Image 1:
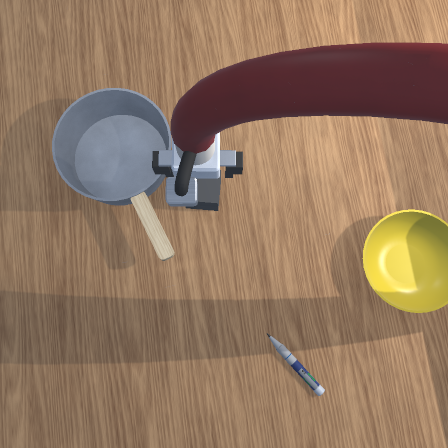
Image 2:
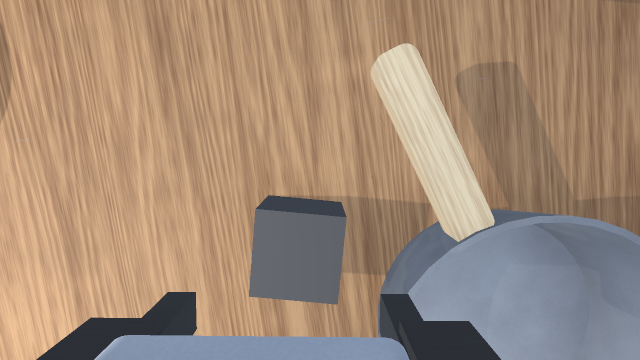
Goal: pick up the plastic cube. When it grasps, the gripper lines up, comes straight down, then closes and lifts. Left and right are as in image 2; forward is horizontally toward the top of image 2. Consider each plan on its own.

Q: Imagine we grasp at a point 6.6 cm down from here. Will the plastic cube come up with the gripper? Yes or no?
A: Yes

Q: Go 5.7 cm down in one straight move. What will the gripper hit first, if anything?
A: Nothing

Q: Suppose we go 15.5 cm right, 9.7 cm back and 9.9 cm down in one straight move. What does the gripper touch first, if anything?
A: The pan

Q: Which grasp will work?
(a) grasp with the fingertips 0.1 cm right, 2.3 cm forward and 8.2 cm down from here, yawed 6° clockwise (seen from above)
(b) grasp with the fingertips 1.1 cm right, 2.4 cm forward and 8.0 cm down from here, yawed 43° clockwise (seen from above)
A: (a)

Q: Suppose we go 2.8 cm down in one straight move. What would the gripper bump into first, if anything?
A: Nothing

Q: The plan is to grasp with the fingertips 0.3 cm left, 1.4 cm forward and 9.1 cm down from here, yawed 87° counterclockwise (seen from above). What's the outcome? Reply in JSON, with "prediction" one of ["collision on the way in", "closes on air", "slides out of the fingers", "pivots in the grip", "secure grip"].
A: {"prediction": "collision on the way in"}

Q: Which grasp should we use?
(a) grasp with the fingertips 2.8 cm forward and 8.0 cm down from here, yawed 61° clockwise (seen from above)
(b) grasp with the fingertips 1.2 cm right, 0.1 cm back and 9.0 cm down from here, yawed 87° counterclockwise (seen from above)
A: (b)
